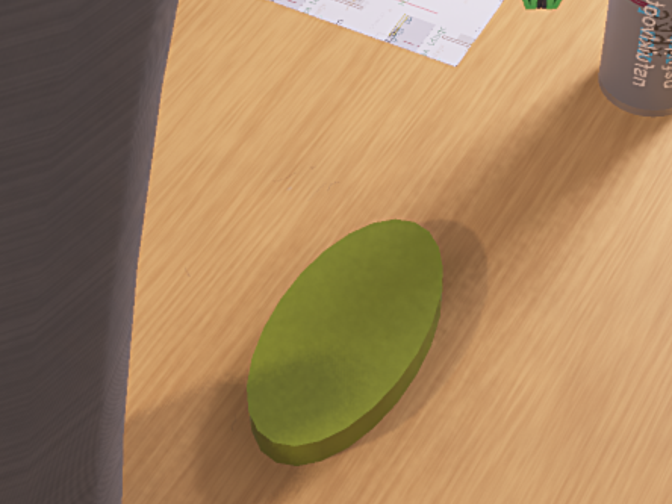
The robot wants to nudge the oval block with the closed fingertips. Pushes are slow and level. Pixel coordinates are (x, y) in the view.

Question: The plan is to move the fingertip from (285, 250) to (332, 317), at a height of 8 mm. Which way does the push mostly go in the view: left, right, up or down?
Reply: down

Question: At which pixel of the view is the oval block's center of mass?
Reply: (348, 336)

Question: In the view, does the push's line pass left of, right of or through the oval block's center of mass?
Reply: Through it

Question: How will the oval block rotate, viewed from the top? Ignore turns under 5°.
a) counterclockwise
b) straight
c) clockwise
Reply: b
